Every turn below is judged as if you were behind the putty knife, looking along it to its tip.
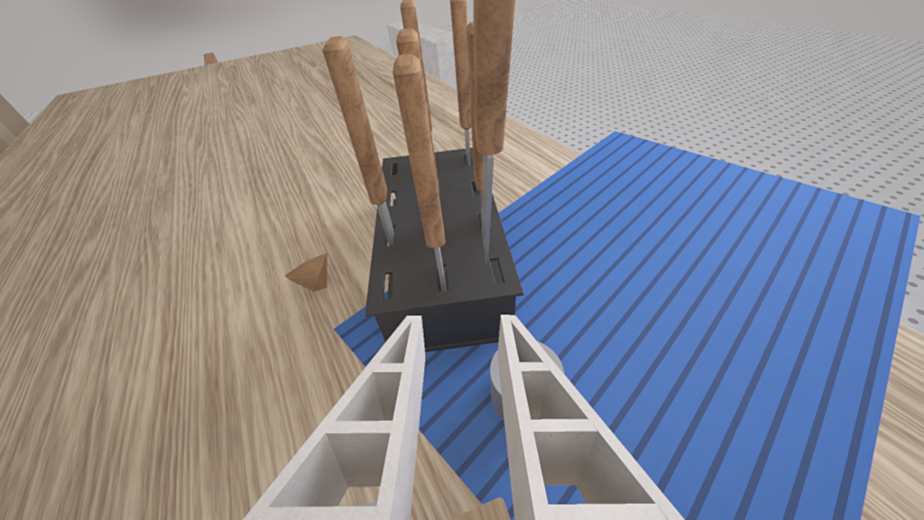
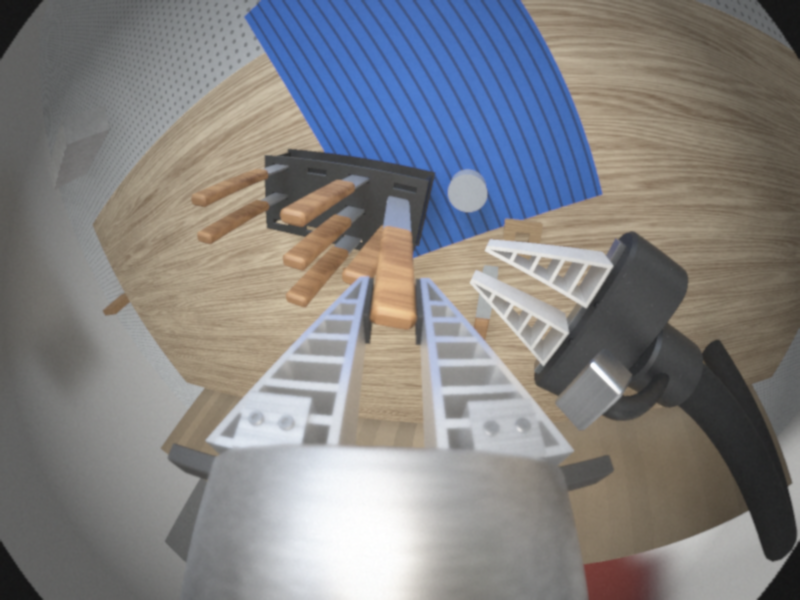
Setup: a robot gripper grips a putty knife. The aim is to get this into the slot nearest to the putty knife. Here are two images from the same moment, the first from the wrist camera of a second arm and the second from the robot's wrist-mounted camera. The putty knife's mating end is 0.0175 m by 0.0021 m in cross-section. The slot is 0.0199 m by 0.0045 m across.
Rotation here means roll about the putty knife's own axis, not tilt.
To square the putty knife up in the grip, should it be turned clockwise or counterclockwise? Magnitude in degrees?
counterclockwise, 12°
